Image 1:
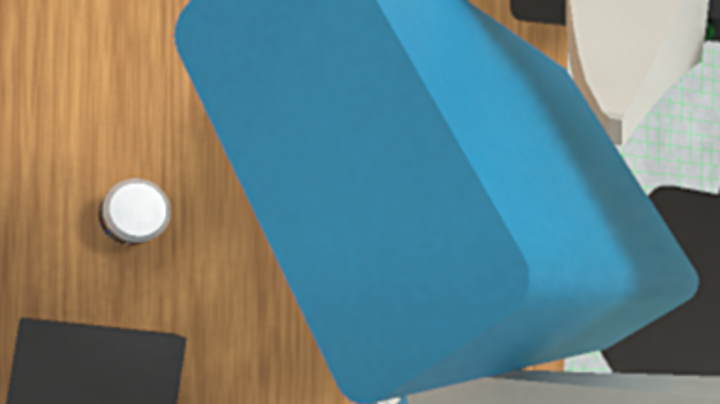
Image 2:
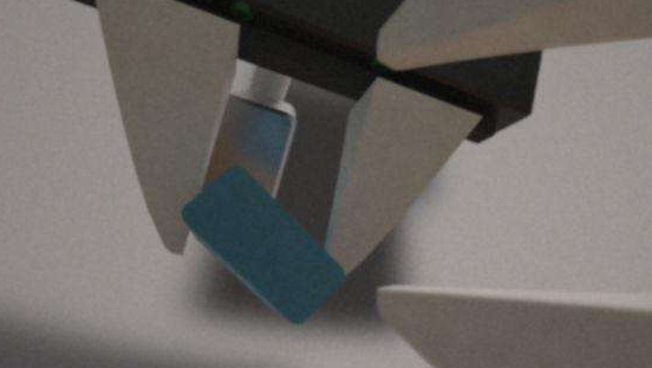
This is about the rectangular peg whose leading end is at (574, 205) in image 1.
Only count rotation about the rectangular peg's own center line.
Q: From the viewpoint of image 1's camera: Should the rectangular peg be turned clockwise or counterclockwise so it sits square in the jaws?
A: Clockwise
